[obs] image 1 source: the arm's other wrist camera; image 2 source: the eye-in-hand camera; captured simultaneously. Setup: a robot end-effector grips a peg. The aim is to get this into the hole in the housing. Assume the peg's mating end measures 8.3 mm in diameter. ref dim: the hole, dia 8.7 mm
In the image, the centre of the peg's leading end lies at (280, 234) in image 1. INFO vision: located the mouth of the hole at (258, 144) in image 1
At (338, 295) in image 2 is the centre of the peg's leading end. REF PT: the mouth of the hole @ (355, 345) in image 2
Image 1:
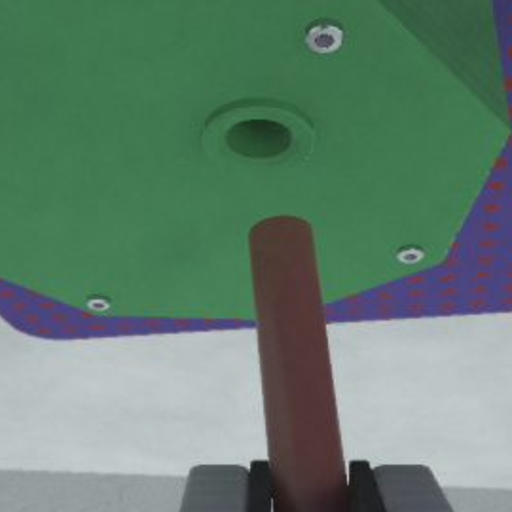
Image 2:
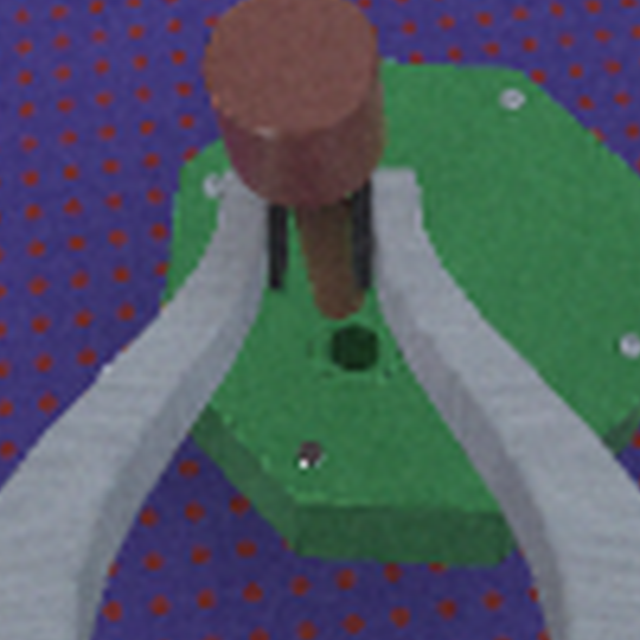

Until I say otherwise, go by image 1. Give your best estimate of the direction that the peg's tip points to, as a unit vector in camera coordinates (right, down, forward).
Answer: [-0.09, -0.86, 0.50]
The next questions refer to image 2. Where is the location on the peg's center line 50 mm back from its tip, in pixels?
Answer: (309, 152)
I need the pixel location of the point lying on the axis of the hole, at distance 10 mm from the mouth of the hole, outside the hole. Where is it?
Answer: (356, 320)
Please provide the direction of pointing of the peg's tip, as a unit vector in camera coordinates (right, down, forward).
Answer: [0.09, 0.43, 0.90]
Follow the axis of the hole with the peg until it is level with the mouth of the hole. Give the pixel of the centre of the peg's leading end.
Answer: (338, 324)
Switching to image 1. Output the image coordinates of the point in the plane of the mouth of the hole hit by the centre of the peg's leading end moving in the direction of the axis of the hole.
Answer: (279, 162)
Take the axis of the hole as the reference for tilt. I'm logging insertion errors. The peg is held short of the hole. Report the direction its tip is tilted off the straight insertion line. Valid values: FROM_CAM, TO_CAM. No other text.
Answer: FROM_CAM
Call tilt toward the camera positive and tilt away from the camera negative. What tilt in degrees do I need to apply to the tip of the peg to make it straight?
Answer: +5°
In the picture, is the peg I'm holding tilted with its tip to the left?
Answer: Yes
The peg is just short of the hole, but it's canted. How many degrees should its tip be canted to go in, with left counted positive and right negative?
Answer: -5°
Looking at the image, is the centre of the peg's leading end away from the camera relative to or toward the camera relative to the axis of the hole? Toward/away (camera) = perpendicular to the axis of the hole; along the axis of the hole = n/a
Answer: away
